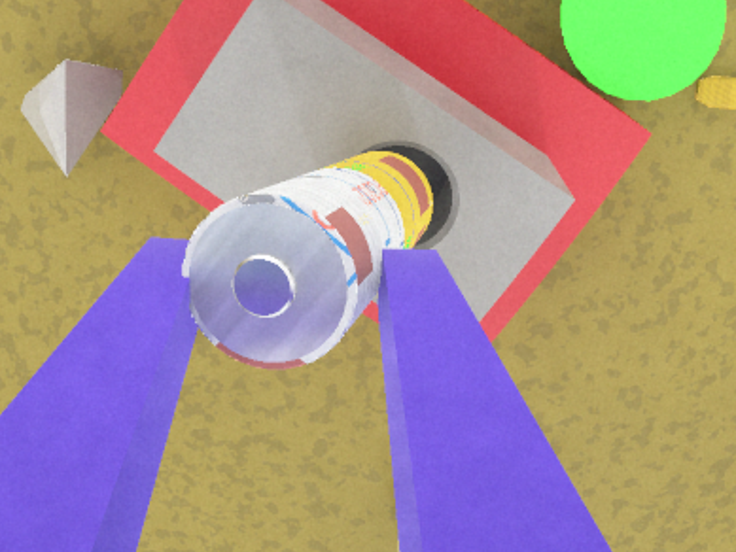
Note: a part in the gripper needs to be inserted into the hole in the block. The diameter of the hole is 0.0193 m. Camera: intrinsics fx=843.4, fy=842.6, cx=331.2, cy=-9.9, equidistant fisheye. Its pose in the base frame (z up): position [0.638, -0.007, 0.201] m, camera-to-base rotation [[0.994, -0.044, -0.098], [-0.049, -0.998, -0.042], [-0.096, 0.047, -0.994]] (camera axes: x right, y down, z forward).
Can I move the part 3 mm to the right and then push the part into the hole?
No. Tilt the part's tail end 8.6° to the right and 8.8° further from the camera, pivoting on its leading end. Then make that move, and slide it straight in.
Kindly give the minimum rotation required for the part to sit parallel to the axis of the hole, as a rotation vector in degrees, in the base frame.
[10, 7, 0]
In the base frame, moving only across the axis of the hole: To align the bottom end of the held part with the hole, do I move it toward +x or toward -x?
+x
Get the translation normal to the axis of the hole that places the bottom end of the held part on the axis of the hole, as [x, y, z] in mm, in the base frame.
[2.9, -0.2, 0.0]
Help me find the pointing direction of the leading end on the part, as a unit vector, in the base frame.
[0.13, -0.17, -0.98]
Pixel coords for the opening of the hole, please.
(397, 200)
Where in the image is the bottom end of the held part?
(380, 202)
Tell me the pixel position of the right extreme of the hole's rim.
(452, 205)
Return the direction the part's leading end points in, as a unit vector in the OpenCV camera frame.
[0.23, 0.12, 0.97]
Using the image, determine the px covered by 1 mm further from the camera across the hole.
5.4
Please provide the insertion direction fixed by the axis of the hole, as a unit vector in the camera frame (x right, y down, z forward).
[0.10, -0.05, 0.99]
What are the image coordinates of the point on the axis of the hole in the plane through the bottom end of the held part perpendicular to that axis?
(397, 203)
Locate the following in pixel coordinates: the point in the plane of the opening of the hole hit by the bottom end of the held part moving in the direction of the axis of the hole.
(381, 199)
